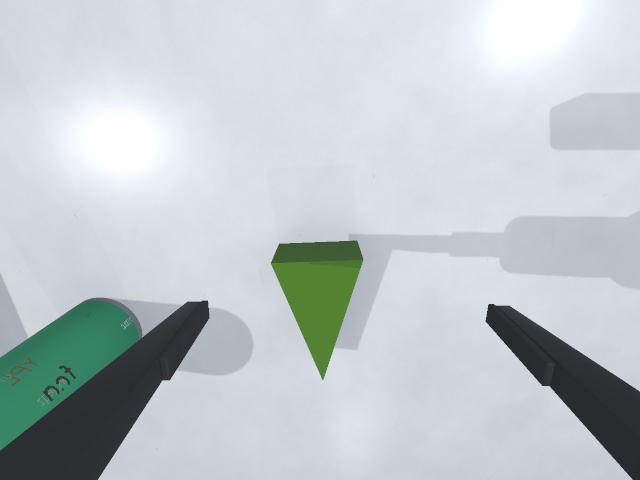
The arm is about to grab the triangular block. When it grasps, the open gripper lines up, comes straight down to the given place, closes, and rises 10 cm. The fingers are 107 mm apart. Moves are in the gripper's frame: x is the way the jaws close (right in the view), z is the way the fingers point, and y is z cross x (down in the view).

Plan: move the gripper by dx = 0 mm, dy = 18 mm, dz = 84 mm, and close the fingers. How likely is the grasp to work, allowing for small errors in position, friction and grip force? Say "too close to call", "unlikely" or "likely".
likely

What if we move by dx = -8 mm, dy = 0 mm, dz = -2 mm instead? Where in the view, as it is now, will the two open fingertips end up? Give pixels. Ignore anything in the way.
[187, 310] and [467, 314]

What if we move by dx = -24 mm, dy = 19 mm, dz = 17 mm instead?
[172, 327] and [409, 330]

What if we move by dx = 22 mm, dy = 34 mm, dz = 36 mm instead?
[278, 335] and [487, 338]
